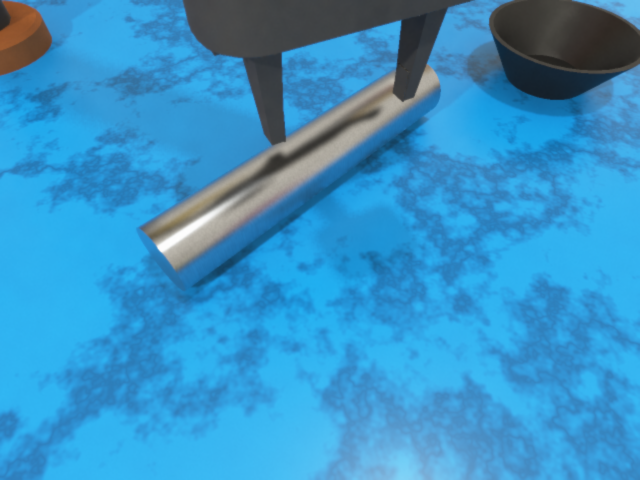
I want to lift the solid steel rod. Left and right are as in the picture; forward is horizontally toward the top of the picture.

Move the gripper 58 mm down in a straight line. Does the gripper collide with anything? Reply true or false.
true
